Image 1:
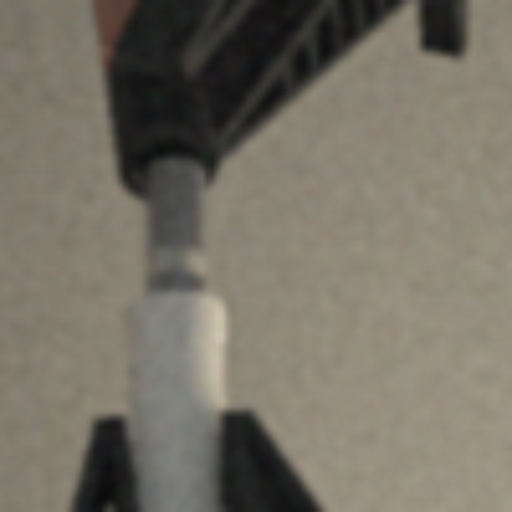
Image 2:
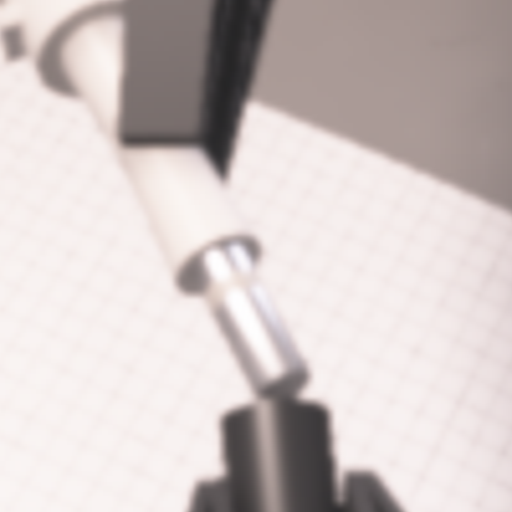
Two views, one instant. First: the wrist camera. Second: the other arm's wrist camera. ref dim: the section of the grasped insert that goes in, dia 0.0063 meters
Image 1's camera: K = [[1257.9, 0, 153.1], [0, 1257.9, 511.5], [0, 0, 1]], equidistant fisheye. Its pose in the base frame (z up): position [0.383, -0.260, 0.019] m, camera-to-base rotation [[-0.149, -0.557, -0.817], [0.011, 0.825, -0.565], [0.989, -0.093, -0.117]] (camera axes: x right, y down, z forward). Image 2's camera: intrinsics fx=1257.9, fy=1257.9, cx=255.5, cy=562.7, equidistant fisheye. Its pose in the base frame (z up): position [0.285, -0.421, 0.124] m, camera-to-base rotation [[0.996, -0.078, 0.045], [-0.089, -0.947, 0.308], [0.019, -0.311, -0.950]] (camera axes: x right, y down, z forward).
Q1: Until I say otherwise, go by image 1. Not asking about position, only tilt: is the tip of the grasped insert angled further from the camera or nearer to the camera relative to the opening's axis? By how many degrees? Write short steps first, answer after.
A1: If it were straight, the grasped insert would be seen about 40° from end-on
It's seen about 60° from end-on
Its tail end leans 60 - 40 = 20° further from the camera, so its tip points nearer to the camera
Final answer: Nearer, 20°
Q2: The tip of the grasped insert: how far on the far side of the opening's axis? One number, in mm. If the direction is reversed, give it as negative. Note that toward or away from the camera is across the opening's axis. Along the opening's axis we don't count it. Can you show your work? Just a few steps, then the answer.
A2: Image 1: tip at [174, 172], opening at [168, 165]
Image 2: tip at [284, 388], opening at [274, 416]
Let g be the gap along the axis, d the offset away from image 1's camera, and s the offset to the right in image 1
s ≈ 0.5 mm
In image 1 it looks 0.8 mm out along the axis: 0.64 g + 0.77 d = 0.8
In image 2 it looks 2.8 mm out along the axis: 0.95 g + 0.03 d + 0.32 s = 2.8
Solving: g = 2.8 mm, d = -1.3 mm
Final answer: -1.3
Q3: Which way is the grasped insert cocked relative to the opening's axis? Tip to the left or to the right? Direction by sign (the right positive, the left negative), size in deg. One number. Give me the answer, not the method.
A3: +9
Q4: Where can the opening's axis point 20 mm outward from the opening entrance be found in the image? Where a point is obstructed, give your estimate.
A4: [192, 291]
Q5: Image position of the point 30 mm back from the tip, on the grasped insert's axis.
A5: [175, 433]
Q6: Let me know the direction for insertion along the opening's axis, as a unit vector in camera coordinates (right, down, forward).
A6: [-0.11, -0.81, 0.57]
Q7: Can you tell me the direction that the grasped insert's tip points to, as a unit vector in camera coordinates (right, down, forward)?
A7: [0.00, -0.97, 0.26]
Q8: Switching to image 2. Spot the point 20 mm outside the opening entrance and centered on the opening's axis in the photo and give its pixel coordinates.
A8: [257, 241]
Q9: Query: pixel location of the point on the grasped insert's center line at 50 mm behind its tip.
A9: [109, 66]
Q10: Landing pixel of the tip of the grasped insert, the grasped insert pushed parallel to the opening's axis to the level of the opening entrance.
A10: [287, 414]
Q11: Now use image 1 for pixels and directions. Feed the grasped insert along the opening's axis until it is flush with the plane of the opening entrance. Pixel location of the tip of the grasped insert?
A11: [171, 156]
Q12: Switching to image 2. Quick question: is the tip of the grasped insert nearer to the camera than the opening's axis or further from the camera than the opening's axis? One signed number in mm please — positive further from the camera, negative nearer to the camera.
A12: -0.4
